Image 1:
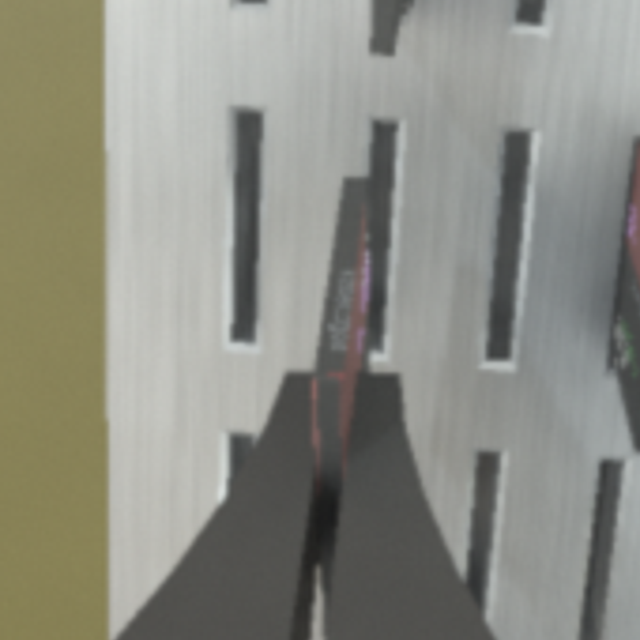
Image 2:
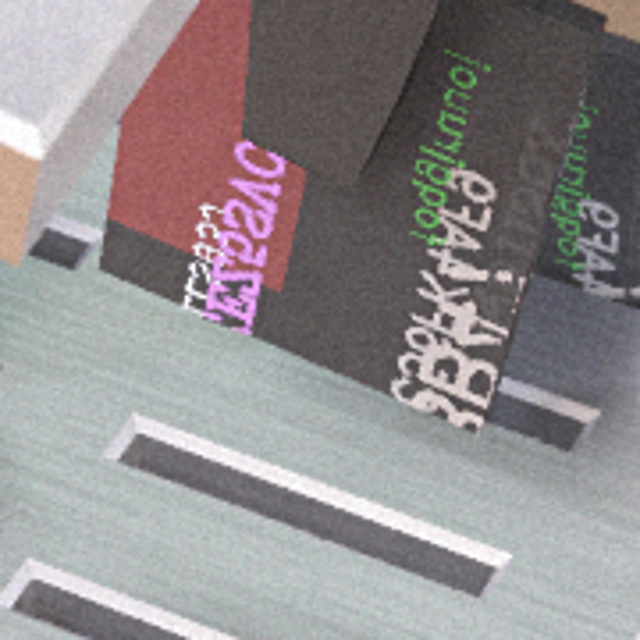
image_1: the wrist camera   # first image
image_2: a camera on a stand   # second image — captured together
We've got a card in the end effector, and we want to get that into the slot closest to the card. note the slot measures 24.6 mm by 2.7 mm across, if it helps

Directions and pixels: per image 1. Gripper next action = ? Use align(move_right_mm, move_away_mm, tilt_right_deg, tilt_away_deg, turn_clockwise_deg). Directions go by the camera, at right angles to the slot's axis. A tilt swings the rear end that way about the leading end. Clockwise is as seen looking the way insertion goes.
align(1.0, 0.1, -2, -9, 3)
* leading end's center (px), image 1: [357, 294]
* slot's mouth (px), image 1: [377, 242]
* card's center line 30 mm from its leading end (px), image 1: [334, 499]
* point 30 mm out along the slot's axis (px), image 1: [358, 362]
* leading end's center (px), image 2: [294, 342]
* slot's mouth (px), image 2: [305, 505]
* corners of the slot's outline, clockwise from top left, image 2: [137, 424], [498, 559], [479, 590], [116, 452]
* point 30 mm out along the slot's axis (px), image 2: [303, 141]
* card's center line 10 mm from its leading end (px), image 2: [320, 225]
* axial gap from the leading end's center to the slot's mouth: 15.1 mm
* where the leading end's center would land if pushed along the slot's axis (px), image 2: [295, 516]
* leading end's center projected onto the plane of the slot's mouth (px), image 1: [367, 240]
